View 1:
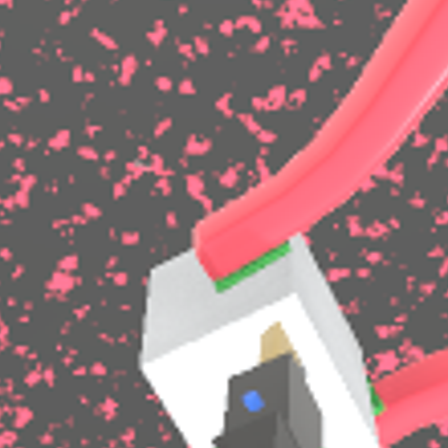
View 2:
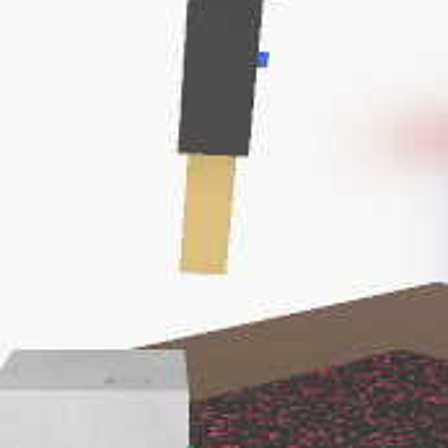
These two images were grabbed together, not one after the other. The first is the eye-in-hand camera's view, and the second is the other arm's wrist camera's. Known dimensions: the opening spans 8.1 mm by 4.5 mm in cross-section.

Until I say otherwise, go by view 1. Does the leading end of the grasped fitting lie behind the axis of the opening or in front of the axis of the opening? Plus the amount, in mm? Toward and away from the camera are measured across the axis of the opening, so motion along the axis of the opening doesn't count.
12 mm in front

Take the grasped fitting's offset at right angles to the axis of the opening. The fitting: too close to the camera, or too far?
Too close

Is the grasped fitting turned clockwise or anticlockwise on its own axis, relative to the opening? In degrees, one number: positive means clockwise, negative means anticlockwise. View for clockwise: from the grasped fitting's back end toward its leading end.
+1

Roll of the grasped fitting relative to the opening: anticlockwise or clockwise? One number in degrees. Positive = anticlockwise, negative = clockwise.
-1

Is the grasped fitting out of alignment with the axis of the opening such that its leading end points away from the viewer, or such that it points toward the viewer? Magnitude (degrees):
2° away

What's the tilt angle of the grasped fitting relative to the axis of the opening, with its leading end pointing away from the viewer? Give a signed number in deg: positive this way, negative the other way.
+2

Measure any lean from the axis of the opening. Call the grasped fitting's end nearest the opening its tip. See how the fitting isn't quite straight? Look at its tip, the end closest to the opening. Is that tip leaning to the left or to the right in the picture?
Right

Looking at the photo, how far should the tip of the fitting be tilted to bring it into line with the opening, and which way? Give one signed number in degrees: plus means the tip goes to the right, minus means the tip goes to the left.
-3°
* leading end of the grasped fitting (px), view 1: [278, 343]
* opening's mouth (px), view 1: [287, 362]
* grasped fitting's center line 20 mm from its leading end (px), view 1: [275, 403]
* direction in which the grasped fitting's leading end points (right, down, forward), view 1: [0.00, -0.50, 0.86]
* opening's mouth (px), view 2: [128, 380]
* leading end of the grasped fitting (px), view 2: [202, 272]
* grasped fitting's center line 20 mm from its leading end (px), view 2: [213, 135]
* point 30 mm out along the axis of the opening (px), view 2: [126, 194]
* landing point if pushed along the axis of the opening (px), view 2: [199, 386]
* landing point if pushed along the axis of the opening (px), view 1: [274, 292]

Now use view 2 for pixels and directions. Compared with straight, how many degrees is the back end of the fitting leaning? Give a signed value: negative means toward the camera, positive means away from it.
+2°

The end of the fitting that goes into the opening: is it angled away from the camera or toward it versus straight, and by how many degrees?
Toward the camera, 2°

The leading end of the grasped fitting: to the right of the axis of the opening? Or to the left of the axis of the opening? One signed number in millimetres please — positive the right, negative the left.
+12

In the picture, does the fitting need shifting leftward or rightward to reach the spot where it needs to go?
It needs shifting leftward.
